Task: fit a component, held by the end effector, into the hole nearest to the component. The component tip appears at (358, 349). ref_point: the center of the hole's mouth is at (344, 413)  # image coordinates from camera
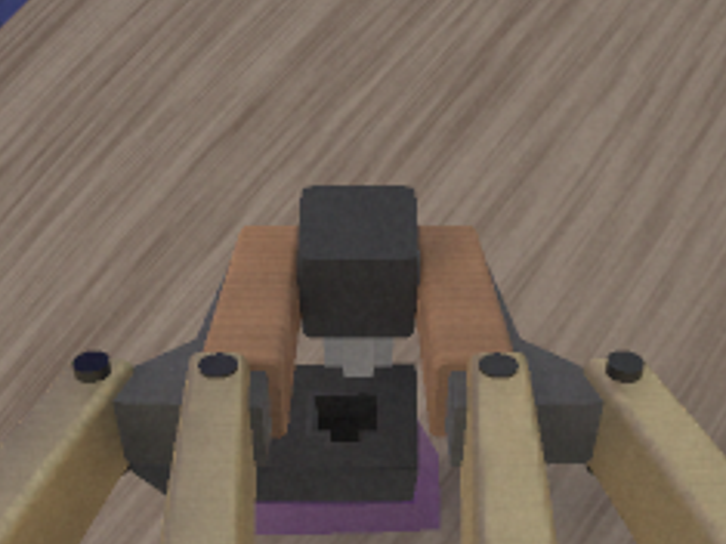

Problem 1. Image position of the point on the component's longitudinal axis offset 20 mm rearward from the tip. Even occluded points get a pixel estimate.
(358, 285)

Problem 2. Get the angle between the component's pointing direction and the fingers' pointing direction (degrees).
63.1

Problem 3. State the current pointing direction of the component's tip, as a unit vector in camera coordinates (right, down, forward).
[0.00, 0.59, 0.81]

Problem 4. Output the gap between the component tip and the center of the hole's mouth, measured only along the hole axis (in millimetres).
12.3

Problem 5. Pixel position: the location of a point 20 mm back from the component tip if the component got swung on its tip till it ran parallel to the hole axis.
(354, 304)

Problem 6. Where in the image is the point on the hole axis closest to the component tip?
(341, 393)

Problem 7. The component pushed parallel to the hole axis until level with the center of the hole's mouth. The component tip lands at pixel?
(360, 372)

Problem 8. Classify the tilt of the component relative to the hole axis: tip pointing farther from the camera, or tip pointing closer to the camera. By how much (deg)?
9.1° closer

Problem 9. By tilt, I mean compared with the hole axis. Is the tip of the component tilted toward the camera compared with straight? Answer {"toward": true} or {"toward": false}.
{"toward": true}

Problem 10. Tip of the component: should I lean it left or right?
Right.

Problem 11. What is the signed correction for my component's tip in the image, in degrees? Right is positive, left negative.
2.8°

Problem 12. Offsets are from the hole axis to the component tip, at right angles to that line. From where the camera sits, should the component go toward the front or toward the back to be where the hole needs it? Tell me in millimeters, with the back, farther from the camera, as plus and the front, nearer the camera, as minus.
-7.6 mm

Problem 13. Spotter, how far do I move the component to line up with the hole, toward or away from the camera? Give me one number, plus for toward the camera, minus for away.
+7.6 mm

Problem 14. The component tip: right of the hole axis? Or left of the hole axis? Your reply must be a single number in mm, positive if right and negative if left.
+3.9

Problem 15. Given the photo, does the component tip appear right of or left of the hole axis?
right

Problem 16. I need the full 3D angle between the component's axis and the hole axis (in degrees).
9.6
